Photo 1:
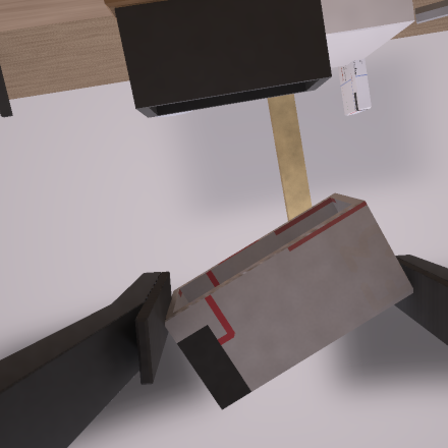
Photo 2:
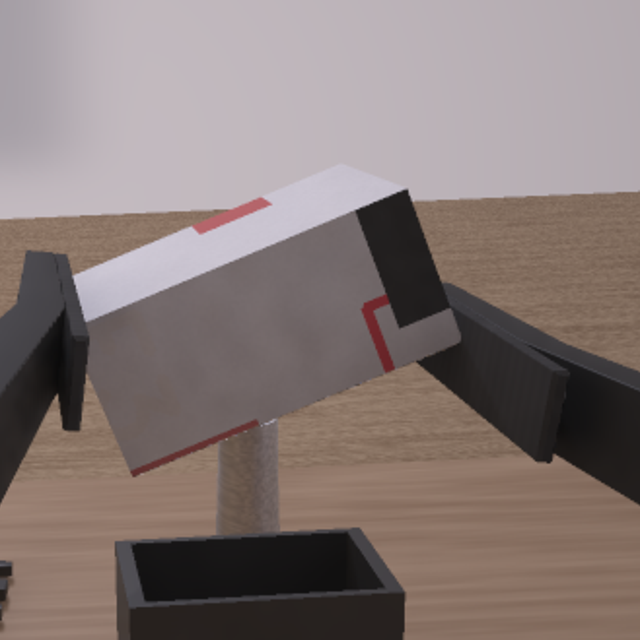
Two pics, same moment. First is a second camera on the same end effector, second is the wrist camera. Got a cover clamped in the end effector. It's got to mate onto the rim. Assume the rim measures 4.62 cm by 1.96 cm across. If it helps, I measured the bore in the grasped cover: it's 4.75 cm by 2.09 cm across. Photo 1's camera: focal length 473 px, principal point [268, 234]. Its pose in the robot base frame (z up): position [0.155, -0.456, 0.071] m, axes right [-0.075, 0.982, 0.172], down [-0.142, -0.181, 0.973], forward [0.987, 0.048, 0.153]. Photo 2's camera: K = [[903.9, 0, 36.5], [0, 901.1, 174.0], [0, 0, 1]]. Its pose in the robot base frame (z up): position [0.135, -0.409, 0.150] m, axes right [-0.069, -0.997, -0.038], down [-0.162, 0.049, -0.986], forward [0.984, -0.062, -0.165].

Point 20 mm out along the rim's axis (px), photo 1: [248, 177]
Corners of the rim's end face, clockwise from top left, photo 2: [114, 541], [359, 527], [405, 591], [129, 607]
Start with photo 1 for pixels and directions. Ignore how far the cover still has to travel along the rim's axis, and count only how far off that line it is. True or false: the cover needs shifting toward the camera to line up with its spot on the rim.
False
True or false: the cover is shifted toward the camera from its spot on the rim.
True
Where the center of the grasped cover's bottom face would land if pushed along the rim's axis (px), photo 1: [230, 94]
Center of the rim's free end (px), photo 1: [234, 98]
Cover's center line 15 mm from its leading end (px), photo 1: [288, 299]
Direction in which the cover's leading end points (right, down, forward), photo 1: [-0.51, -0.84, -0.19]
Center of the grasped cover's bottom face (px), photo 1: [258, 249]
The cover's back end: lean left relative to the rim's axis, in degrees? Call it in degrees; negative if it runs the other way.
-21
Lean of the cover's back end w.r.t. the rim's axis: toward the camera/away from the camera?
Away
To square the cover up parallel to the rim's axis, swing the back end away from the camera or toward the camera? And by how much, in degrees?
2° toward
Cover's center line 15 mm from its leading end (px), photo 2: [238, 296]
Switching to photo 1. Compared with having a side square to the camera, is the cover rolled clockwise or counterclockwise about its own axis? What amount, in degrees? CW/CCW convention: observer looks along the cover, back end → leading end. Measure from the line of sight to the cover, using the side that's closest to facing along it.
1° counterclockwise
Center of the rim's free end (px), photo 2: [251, 565]
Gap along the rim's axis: 37.9 mm
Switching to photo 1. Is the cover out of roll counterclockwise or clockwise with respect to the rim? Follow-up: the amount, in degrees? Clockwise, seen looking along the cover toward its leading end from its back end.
0°
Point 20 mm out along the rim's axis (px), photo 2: [252, 459]
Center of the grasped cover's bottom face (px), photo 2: [272, 378]
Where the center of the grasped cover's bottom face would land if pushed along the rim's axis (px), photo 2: [271, 591]
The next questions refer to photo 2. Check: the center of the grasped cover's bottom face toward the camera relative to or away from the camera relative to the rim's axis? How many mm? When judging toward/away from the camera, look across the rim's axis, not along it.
7.1 mm toward
